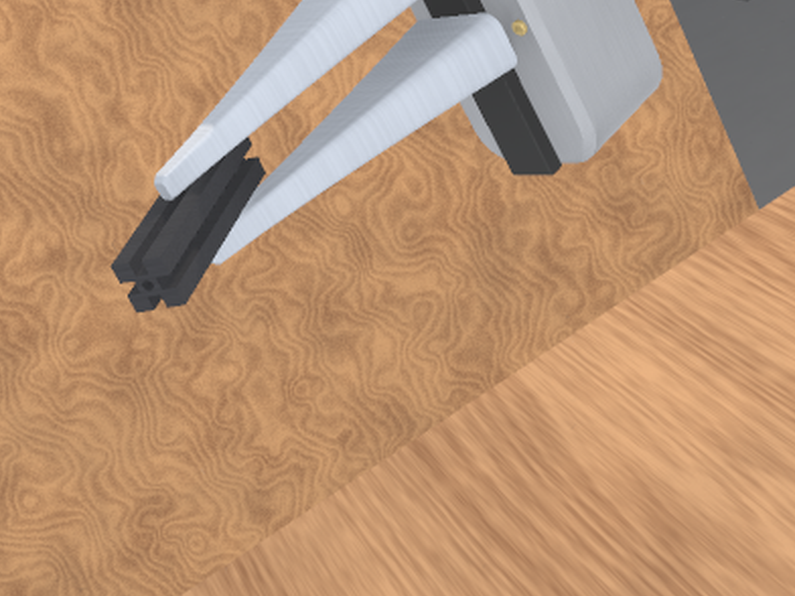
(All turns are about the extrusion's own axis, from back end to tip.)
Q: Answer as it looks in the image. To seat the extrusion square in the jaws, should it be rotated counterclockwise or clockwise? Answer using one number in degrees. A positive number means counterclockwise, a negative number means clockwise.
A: 6
